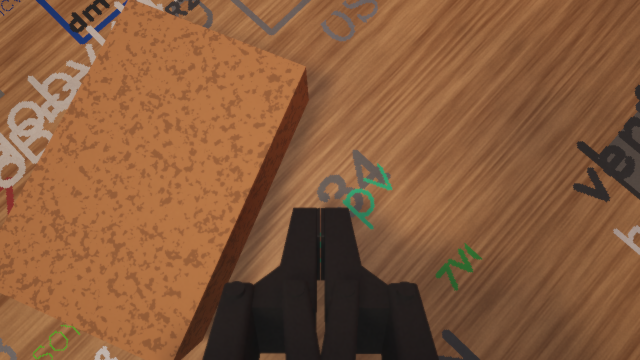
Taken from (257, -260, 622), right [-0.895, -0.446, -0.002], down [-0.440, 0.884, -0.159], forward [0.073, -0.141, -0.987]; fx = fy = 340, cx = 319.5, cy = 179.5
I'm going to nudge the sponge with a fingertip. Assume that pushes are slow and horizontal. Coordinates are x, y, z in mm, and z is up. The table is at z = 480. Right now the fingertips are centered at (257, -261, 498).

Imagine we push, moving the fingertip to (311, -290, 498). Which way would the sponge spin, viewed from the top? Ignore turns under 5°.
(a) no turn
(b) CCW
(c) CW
b

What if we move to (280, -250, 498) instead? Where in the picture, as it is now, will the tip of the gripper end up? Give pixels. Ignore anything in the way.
(250, 230)
